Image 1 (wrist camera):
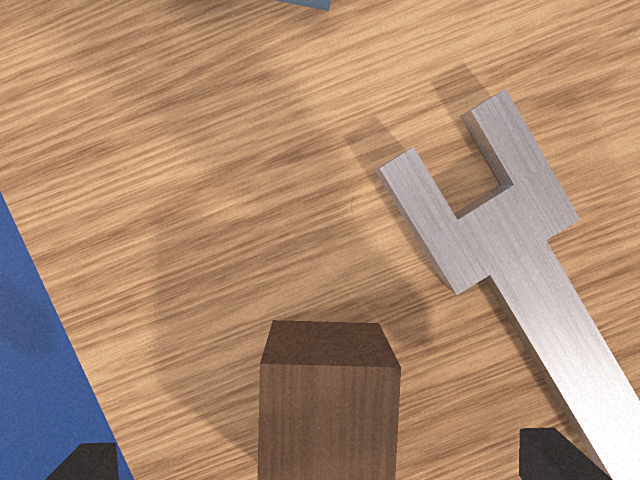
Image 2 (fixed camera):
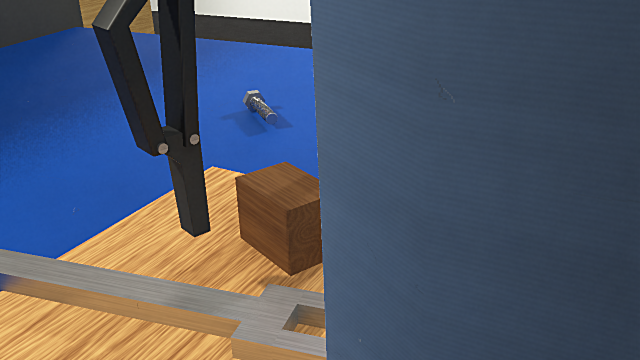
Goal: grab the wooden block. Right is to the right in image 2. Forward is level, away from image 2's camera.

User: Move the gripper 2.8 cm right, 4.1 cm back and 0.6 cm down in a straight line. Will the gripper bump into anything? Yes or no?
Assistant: No
